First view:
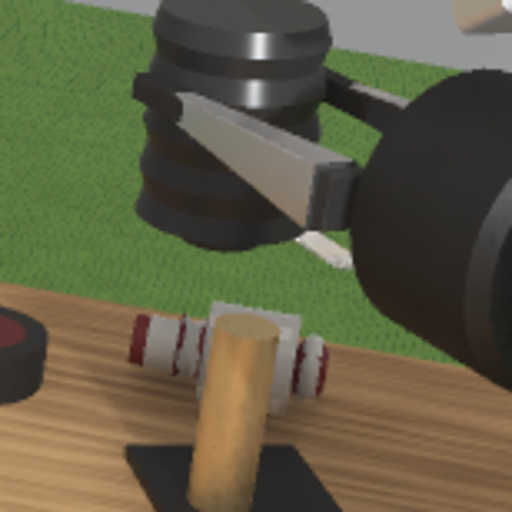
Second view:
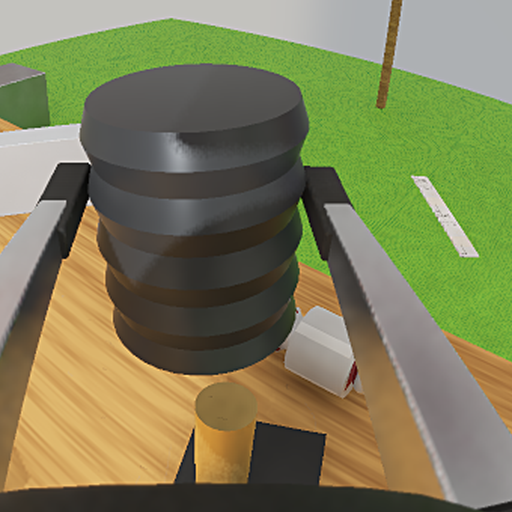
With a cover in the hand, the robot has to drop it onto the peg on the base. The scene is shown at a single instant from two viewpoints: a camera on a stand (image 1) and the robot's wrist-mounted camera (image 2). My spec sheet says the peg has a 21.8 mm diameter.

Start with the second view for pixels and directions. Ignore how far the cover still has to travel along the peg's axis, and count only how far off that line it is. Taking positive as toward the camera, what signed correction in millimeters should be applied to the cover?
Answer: +11.8 mm
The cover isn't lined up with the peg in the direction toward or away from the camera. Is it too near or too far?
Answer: Too far
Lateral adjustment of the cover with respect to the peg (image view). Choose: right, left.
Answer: Right
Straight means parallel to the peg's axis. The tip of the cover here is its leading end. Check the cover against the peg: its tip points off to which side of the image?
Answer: Right
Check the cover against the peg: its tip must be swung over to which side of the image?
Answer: Left
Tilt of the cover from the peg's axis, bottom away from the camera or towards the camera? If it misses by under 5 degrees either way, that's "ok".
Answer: ok
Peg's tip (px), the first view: (247, 326)
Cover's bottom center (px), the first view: (220, 236)
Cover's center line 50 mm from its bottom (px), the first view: (235, 91)
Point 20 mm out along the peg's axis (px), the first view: (256, 269)
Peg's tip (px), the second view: (226, 405)
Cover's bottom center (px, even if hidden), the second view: (205, 325)
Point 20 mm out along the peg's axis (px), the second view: (228, 367)
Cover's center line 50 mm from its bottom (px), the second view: (197, 189)
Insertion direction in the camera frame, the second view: [-0.06, 0.84, 0.54]
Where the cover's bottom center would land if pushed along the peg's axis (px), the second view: (204, 379)
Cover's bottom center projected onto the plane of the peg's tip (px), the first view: (208, 313)
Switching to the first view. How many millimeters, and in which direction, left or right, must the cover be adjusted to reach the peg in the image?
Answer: 13.3 mm, right
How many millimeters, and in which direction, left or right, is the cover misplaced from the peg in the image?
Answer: 13.3 mm, left
